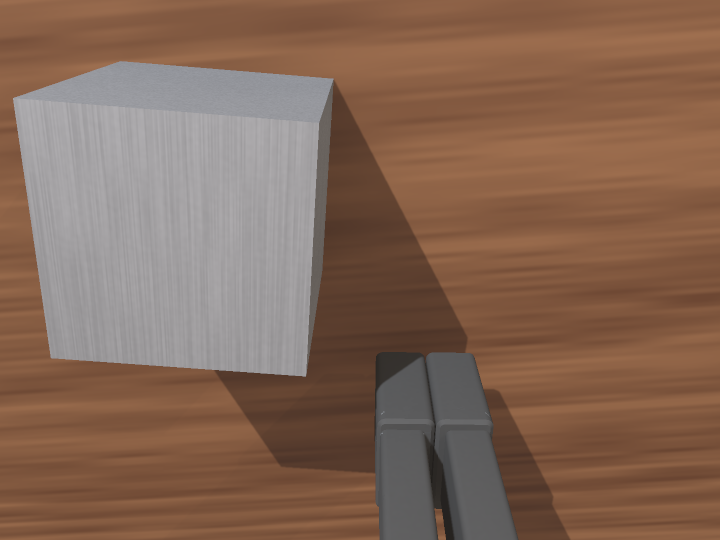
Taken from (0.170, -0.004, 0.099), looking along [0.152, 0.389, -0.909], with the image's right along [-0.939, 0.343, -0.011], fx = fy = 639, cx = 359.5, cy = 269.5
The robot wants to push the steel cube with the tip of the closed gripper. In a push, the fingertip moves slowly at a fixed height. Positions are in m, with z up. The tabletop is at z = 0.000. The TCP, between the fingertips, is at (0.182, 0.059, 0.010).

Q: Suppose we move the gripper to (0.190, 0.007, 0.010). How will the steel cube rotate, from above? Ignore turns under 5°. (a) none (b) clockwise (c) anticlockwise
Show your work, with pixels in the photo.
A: The push goes from (422, 392) to (256, 113).
In the photo, it goes mostly up.
The center of mass is at (205, 205). Projected to the push's height, it's at (215, 191).
The push's line passes right of the center of mass.
Pushing up, right of the center of mass, turns it counterclockwise.
Answer: c
